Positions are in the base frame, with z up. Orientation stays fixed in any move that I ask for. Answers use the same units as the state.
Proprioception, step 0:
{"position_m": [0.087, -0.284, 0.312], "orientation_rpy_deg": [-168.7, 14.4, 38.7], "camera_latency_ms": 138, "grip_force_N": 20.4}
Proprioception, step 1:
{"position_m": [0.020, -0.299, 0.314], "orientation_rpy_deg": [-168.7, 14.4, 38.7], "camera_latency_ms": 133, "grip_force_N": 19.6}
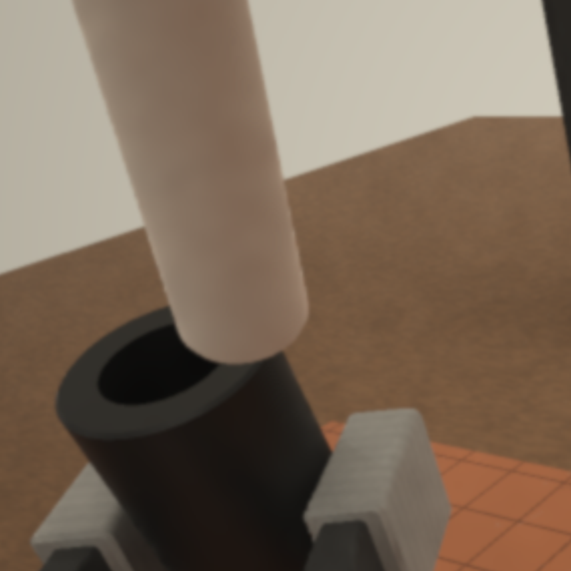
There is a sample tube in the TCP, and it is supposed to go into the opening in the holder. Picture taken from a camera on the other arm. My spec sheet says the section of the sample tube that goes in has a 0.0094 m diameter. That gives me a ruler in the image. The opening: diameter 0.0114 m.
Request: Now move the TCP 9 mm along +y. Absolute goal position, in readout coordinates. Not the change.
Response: [0.020, -0.290, 0.314]
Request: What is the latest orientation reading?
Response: [-168.7, 14.4, 38.7]
